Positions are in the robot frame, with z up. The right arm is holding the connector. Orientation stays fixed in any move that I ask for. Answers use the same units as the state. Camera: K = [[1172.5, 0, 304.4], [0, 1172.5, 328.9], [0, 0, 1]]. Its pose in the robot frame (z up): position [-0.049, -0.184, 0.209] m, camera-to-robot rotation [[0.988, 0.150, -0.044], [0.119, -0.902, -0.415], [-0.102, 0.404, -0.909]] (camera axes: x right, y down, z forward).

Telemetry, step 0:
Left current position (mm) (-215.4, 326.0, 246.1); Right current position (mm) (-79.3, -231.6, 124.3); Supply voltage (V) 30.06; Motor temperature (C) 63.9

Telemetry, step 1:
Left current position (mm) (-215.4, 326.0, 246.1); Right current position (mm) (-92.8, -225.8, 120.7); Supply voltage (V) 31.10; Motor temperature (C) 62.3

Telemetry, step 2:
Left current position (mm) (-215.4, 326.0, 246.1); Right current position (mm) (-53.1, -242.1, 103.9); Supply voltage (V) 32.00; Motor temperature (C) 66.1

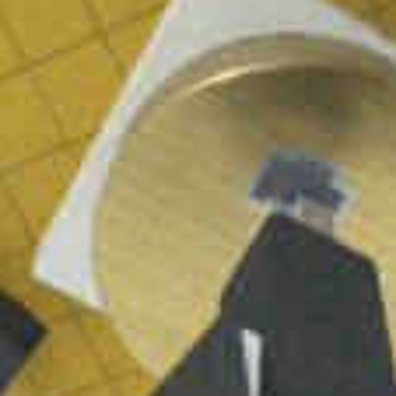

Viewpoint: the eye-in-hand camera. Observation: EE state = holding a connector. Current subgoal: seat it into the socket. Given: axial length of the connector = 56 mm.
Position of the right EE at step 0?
(-79.3, -231.6, 124.3)
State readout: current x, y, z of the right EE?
(-53.1, -242.1, 103.9)
